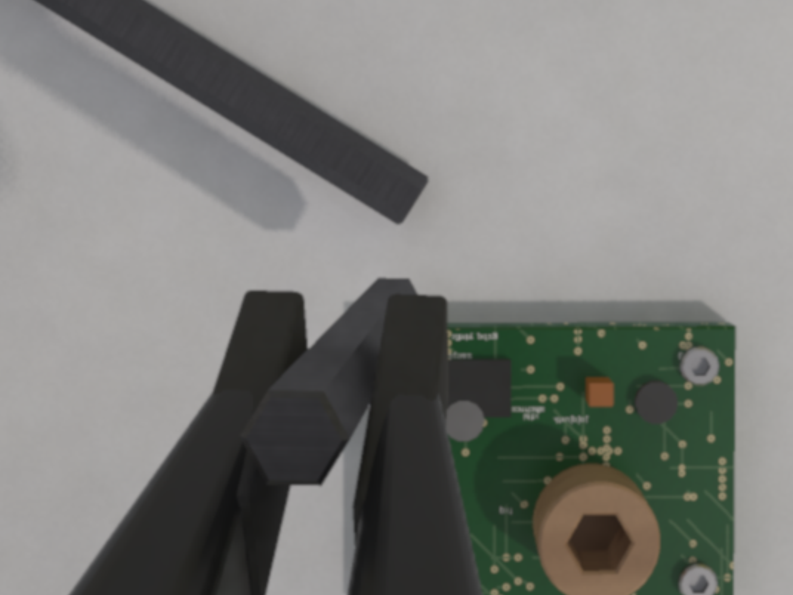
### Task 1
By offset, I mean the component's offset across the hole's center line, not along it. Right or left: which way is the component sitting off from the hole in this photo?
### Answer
left

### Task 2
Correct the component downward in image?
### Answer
Yes

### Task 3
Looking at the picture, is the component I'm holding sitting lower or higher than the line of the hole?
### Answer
higher

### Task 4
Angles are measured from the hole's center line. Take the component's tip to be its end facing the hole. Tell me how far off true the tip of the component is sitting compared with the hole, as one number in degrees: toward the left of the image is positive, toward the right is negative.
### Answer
-3°

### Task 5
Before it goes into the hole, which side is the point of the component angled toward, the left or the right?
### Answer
It's angled toward the right.
